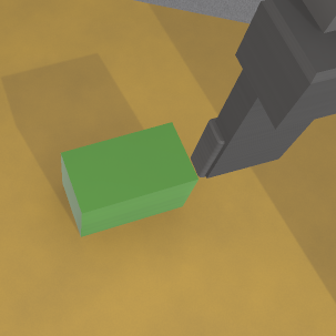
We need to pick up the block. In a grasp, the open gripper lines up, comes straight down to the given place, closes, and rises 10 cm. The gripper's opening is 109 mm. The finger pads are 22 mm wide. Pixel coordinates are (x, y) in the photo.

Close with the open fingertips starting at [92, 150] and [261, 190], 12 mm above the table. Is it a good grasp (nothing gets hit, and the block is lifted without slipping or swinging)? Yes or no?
No
